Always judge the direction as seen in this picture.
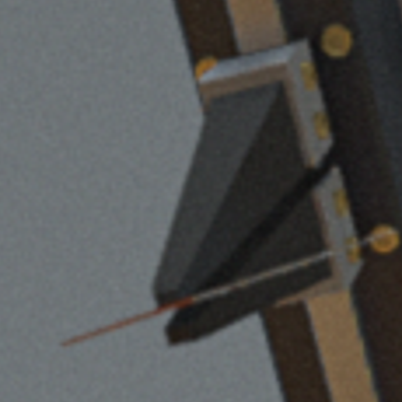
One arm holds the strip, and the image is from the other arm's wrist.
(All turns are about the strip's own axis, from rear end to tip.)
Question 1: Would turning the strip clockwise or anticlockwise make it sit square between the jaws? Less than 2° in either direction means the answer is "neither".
Clockwise
